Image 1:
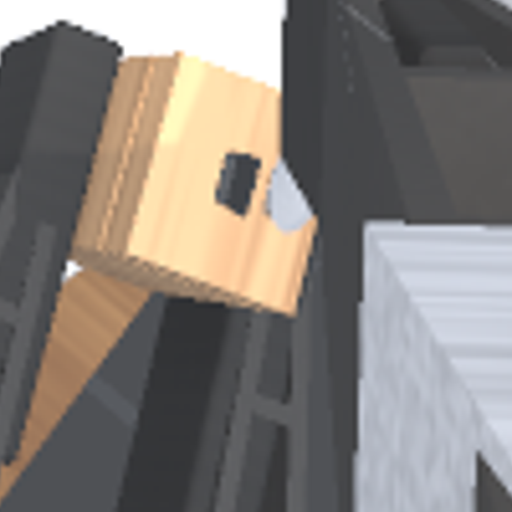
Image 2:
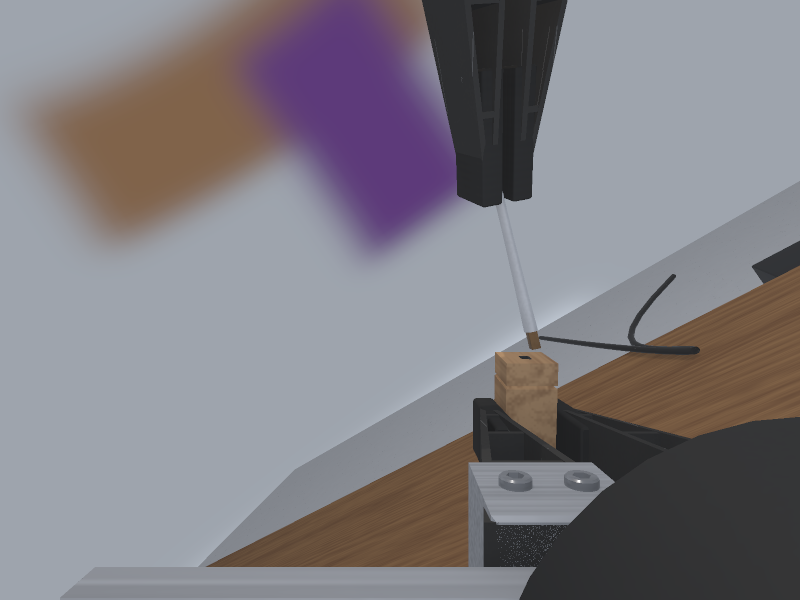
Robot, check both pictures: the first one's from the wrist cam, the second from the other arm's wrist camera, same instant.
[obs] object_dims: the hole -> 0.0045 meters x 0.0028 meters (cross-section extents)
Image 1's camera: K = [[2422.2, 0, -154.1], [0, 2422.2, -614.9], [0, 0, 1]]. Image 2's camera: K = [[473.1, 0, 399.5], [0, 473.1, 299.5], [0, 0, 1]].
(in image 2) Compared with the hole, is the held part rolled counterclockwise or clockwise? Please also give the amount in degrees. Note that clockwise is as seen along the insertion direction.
0 deg
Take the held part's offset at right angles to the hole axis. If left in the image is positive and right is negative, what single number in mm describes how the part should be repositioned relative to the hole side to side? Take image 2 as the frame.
+2.7 mm
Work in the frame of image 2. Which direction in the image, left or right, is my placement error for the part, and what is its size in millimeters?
Right, 2.7 mm
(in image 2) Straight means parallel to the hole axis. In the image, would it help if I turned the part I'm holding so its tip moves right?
No
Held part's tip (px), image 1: [282, 196]
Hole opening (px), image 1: [237, 181]
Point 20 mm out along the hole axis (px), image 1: [339, 185]
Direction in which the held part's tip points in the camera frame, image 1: [-0.02, 0.45, 0.89]
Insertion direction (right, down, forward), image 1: [-0.21, 0.29, 0.93]
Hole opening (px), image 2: [525, 357]
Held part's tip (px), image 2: [535, 348]
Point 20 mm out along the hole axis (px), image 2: [526, 288]
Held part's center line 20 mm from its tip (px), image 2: [518, 280]
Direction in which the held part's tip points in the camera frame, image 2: [0.23, 0.97, 0.00]
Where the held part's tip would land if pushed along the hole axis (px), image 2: [534, 357]
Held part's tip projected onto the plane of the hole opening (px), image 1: [269, 195]
